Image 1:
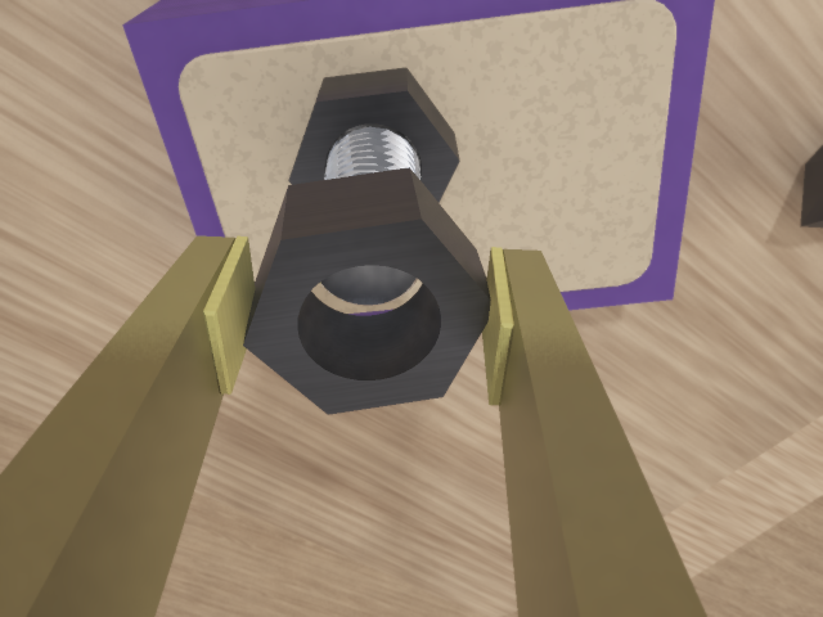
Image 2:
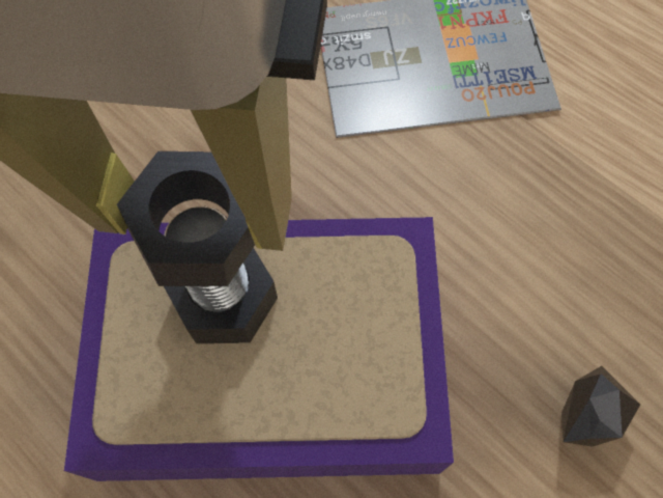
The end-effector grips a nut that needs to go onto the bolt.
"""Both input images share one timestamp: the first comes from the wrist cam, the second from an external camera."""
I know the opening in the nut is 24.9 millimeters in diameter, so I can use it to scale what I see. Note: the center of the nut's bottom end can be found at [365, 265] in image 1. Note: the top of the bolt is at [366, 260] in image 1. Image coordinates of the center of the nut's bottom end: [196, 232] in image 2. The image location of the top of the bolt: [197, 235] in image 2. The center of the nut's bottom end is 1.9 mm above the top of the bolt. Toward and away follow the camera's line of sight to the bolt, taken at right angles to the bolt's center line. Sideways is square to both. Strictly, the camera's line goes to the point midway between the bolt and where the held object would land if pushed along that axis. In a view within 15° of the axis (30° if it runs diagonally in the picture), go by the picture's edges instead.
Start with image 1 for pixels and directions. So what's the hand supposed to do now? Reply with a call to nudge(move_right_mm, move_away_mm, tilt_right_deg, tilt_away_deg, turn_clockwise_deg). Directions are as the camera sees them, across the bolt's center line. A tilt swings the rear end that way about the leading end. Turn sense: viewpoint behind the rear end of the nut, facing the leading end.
nudge(0.1, 0.2, -5, 1, 0)
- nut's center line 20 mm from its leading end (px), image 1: [370, 325]
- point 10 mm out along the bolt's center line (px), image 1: [364, 288]
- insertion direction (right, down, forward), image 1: [-0.02, -0.58, 0.81]
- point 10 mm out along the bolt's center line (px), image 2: [192, 222]
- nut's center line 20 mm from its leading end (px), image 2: [189, 206]
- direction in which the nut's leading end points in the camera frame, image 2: [-0.07, 0.39, 0.92]
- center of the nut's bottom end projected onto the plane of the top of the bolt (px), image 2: [197, 235]
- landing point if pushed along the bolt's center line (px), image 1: [366, 260]
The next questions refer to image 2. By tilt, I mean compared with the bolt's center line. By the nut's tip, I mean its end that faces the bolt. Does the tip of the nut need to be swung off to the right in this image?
Yes.
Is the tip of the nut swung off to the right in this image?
No.
